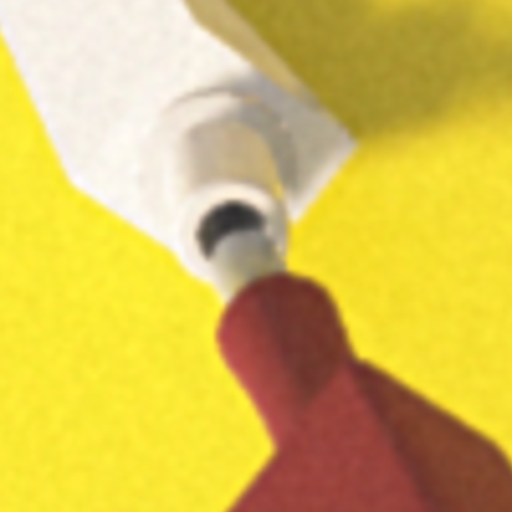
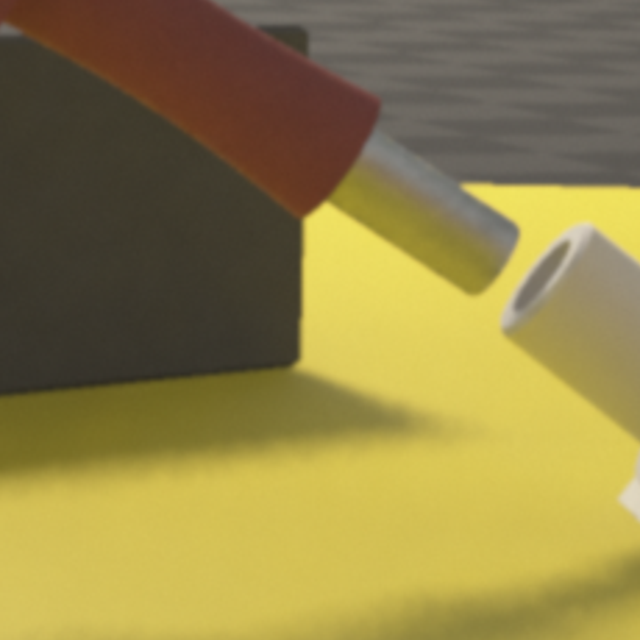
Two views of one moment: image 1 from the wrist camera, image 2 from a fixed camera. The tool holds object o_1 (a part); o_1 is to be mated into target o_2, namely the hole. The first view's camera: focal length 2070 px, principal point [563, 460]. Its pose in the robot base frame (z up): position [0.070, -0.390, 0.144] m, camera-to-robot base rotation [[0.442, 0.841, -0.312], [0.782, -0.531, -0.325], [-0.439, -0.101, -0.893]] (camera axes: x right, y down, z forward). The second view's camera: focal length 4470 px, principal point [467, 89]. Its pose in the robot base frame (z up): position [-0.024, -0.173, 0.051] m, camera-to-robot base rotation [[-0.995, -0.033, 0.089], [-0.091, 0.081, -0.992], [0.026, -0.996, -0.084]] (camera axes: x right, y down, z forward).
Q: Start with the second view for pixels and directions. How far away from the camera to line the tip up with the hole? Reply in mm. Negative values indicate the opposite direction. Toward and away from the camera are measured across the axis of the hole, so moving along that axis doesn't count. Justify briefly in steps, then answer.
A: The second view: tip at [495, 261], hole at [541, 275]
The first view: tip at [244, 262], hole at [233, 235]
Let g be the gap along the axis, d the offset away from the second view's camera, and s the offset downward in the second view
s ≈ 1.1 mm
In the second view it looks 2.8 mm out along the axis: 0.98 g + 0.21 d = 2.8
In the first view it looks 0.3 mm across the axis (right is positive): -0.76 d + 0.65 s = 0.3
Solving: g = 2.7 mm, d = 0.5 mm
Answer: -0.5
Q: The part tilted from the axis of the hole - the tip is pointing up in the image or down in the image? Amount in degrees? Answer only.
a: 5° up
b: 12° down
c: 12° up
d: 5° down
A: a
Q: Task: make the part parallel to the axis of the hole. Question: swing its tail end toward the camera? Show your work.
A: If it were straight, the part would be seen about 78° from end-on
It's seen about 74° from end-on
Its tail end leans 78 - 74 = 4° toward the camera, so its tip points away from the camera
Answer: No
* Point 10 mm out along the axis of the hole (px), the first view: [246, 290]
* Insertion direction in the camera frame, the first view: [-0.23, -0.49, 0.84]
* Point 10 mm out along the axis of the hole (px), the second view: [419, 179]
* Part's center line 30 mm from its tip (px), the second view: [103, 2]
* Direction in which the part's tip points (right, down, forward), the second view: [0.81, 0.54, 0.25]
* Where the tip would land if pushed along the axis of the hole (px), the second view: [529, 288]
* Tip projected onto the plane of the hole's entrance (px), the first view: [241, 248]
